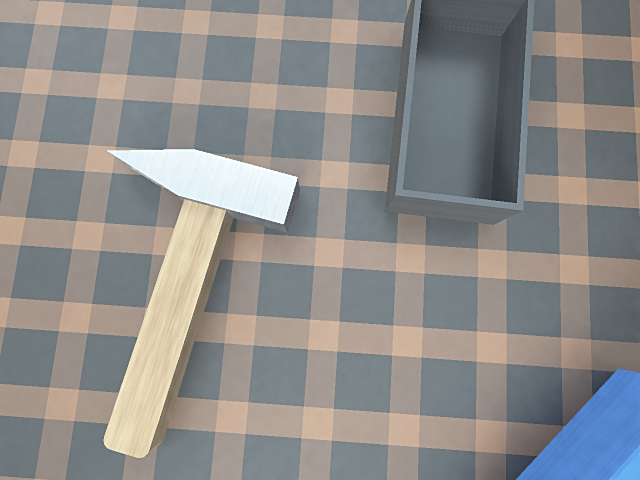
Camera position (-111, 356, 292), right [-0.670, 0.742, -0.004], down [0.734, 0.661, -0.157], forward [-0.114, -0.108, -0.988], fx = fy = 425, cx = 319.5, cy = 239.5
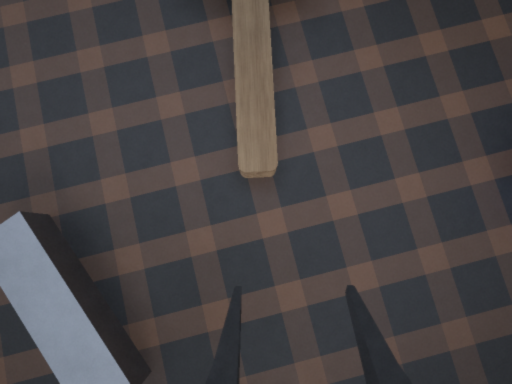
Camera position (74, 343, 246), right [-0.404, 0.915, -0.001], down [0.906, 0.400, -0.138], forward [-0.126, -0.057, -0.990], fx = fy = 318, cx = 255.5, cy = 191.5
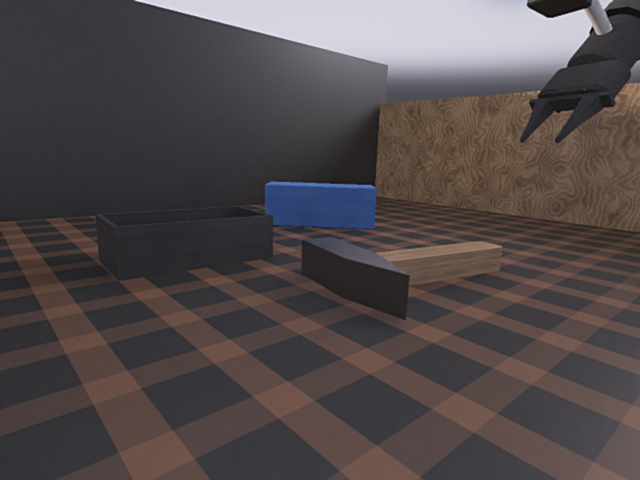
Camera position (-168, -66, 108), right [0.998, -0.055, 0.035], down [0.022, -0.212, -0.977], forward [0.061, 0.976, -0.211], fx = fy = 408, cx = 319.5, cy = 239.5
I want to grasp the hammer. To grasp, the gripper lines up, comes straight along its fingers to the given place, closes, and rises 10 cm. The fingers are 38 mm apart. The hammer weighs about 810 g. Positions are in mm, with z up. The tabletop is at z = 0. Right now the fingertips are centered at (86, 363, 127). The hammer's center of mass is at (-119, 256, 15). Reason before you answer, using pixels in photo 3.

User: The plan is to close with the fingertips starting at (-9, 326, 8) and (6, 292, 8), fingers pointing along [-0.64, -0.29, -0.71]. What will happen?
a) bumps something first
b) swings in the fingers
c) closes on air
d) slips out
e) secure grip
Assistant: Open fingertips: (451, 258) and (481, 268)
Their height above the table: 8 mm
Way in: clear.
The fingers overlap it by 25 mm from their tips.
Width at the pads: 28 mm
Once gripped, the pads press on it head-on.
Weight: about 810 g
Center of mass: (354, 268)
That's more twist than the pads can resist.
Answer: b
